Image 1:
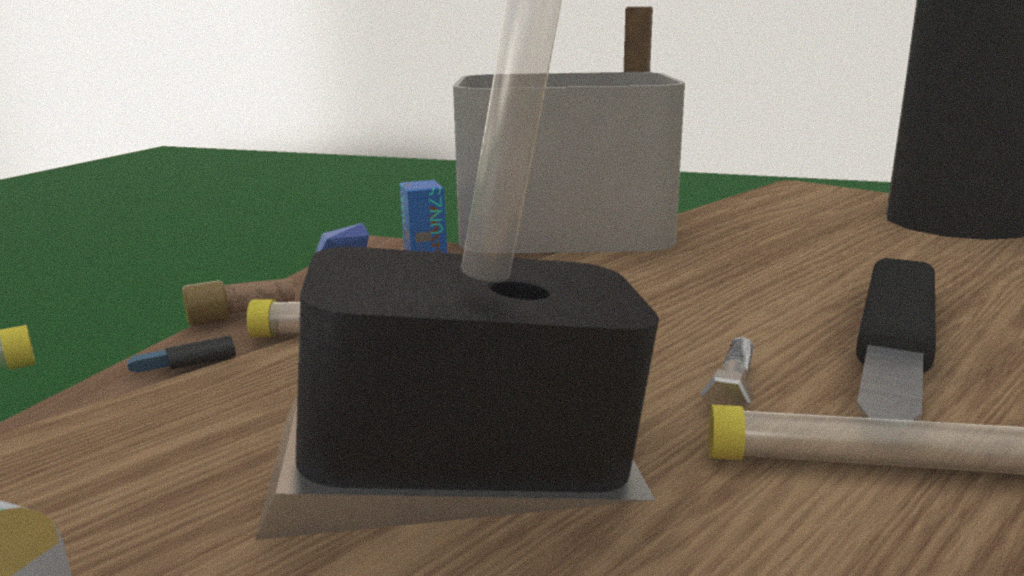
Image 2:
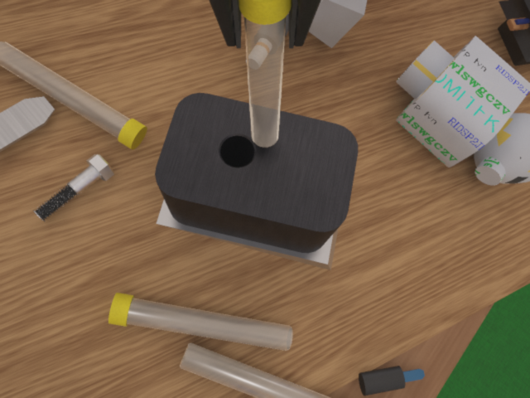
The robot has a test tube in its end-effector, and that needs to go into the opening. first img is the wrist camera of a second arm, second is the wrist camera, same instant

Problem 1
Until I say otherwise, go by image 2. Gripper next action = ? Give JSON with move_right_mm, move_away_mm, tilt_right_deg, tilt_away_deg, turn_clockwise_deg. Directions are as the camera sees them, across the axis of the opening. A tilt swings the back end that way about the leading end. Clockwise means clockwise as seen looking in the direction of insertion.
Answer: {"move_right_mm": -11.3, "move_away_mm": -5.6, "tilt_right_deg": 4, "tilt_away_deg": 0, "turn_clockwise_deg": 0}
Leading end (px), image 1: [484, 274]
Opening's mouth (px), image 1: [520, 288]
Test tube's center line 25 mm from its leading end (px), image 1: [503, 170]
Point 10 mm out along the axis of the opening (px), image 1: [525, 250]
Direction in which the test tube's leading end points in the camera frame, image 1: [-0.18, 0.94, 0.30]
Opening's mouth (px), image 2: [237, 150]
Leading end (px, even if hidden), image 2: [264, 135]
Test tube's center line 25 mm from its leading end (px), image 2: [264, 105]
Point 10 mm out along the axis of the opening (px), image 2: [237, 140]
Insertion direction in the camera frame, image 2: [-0.07, 0.32, 0.94]
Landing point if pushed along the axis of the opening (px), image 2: [264, 141]
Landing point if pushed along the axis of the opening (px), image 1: [482, 295]
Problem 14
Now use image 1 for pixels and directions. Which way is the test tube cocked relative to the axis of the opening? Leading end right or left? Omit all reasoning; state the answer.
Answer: Left
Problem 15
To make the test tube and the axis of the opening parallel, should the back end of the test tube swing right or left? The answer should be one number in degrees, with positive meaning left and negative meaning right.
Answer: 4
